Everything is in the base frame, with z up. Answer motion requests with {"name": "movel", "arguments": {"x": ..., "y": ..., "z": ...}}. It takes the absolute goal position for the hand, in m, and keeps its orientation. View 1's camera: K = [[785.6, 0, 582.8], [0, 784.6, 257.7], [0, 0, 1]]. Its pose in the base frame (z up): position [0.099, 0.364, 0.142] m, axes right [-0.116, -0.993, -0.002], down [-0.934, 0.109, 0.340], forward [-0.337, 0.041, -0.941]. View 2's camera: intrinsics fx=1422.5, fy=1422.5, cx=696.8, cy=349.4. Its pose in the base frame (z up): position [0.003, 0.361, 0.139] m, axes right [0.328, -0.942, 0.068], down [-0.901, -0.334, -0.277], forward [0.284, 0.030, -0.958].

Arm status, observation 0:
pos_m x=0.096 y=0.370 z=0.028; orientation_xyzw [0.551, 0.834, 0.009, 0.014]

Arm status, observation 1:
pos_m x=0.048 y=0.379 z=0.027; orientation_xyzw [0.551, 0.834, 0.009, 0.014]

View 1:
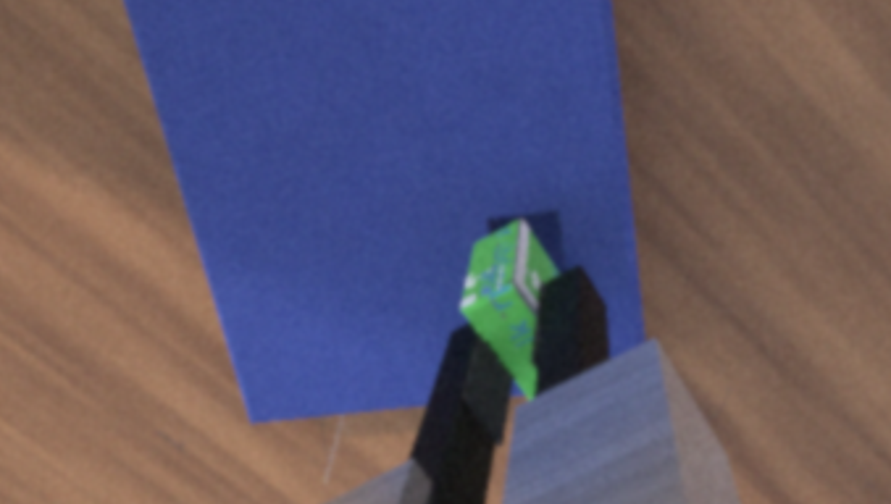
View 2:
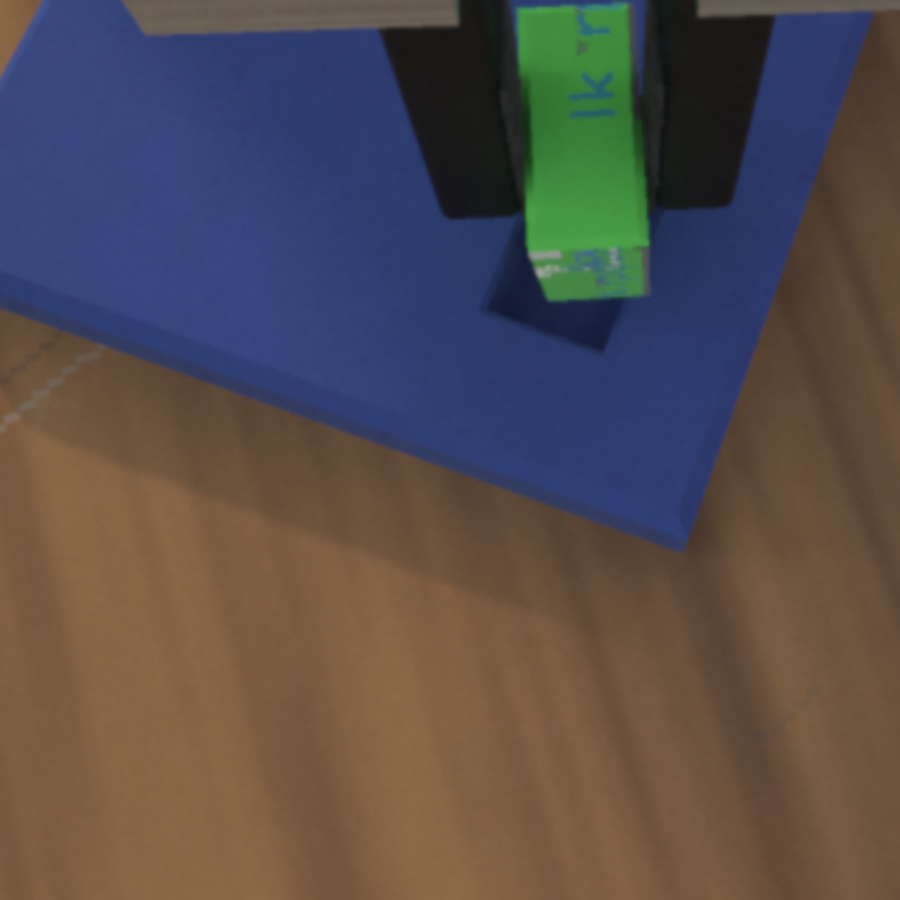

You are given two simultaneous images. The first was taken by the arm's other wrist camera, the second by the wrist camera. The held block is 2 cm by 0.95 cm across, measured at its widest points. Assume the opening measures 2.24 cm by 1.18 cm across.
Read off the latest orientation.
[0.551, 0.834, 0.009, 0.014]
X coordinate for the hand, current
0.048 m
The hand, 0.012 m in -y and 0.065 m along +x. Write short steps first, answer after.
Now at x=0.048 y=0.379 z=0.027
Move by x=0.065 y=-0.012 z=0.000
x: 0.048 + 0.065 = 0.113
y: 0.379 - 0.012 = 0.367
z: 0.027 + 0.000 = 0.027
Final answer: {"name": "movel", "arguments": {"x": 0.113, "y": 0.367, "z": 0.027}}
